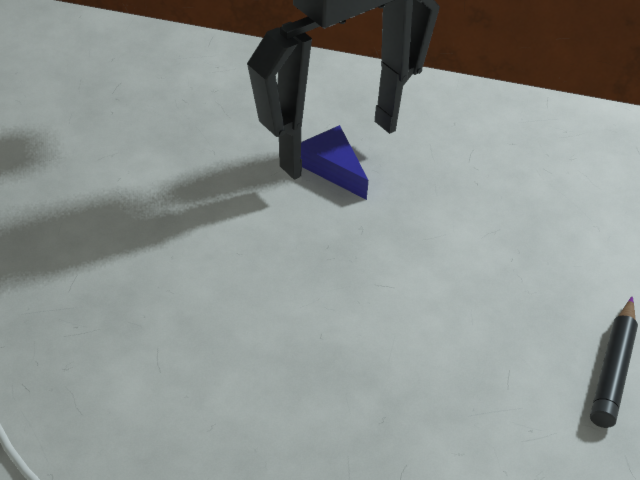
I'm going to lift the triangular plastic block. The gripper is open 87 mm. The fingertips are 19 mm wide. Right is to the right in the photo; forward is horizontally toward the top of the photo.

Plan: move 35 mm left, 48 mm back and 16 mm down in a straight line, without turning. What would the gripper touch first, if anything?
The triangular plastic block
